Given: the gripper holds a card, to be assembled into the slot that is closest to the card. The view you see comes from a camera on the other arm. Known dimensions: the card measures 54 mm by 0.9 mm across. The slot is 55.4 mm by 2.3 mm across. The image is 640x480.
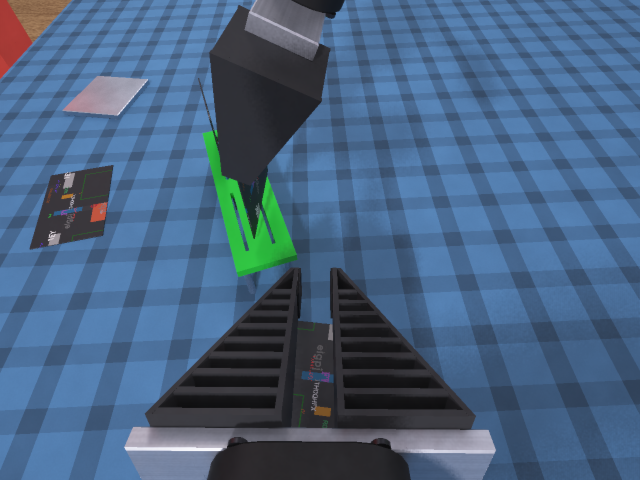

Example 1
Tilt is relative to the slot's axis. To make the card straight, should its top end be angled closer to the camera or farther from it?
It should be angled farther from the camera.

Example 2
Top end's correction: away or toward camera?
away

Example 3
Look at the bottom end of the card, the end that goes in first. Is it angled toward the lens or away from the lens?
away

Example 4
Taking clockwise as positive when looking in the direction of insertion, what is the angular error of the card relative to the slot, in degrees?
24°

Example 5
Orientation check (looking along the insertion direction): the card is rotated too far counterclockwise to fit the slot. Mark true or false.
False
